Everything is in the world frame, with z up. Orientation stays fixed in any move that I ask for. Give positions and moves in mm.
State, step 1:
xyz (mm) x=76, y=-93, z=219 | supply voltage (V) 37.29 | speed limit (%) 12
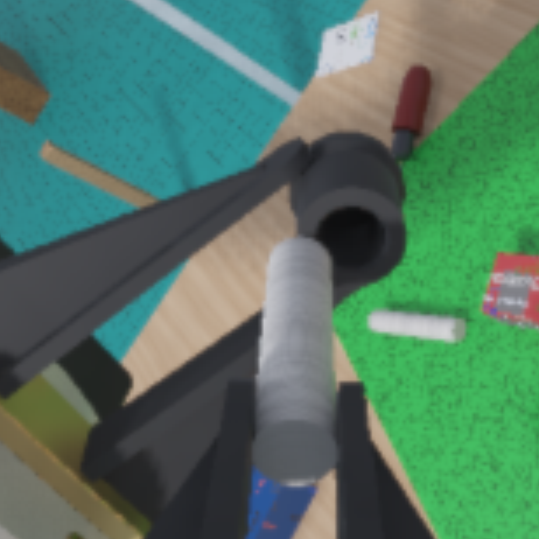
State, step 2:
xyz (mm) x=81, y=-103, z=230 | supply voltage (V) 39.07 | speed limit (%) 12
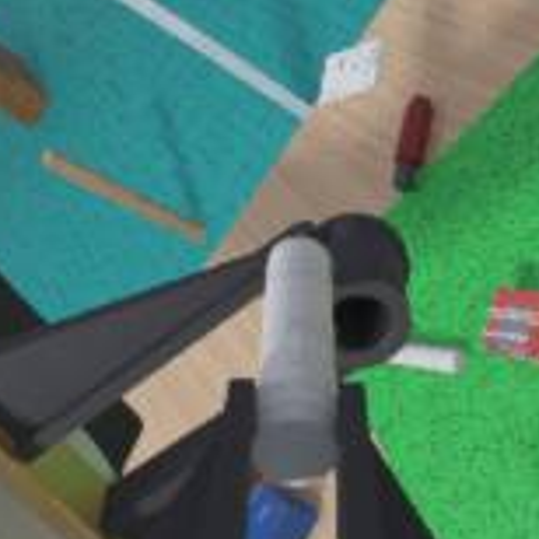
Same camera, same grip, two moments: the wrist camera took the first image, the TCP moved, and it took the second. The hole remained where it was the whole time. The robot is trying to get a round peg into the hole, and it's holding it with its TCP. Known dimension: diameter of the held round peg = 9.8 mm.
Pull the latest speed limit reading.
12%
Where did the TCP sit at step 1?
x=76, y=-93, z=219
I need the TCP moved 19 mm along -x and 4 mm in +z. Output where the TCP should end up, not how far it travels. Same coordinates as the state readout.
x=62, y=-103, z=234
